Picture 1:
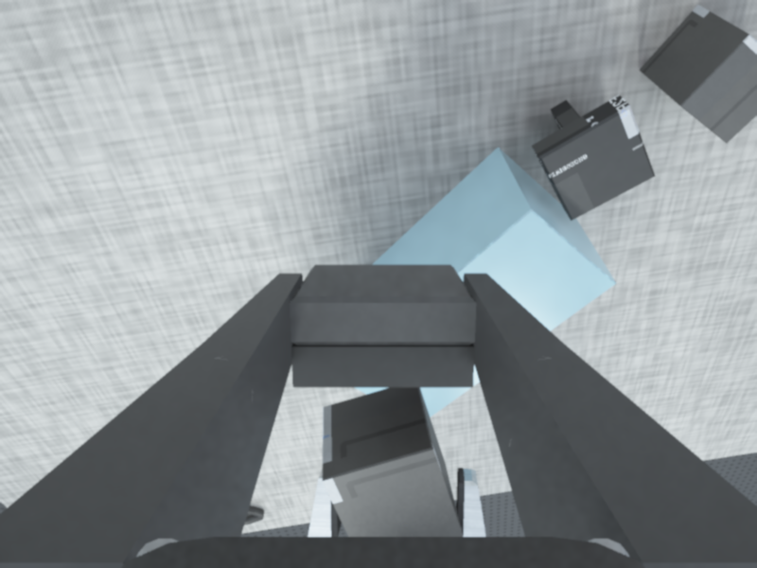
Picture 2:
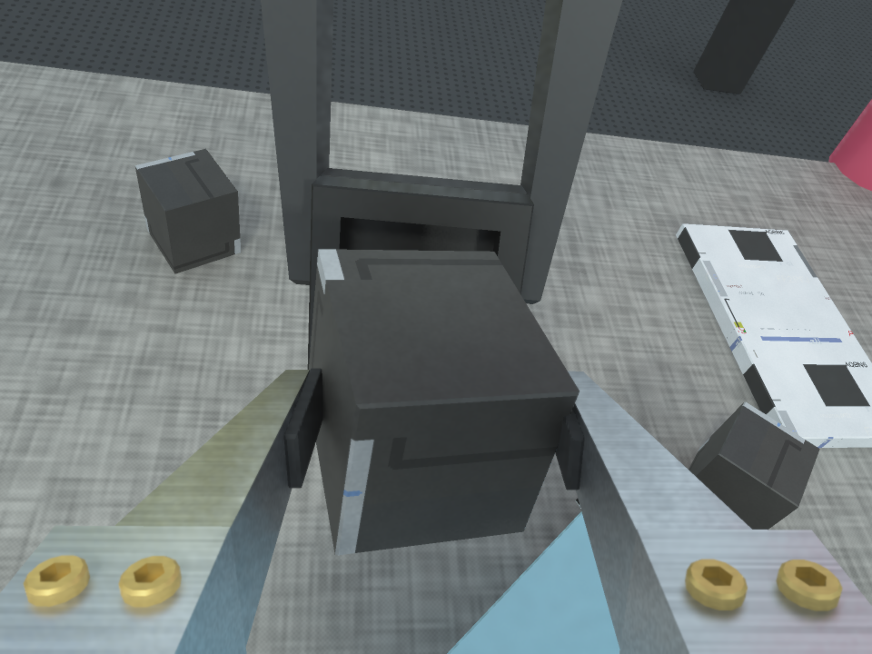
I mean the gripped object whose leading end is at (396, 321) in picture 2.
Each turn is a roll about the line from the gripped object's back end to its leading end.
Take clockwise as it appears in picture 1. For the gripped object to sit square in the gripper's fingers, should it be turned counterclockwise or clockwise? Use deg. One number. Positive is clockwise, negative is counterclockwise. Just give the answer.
10
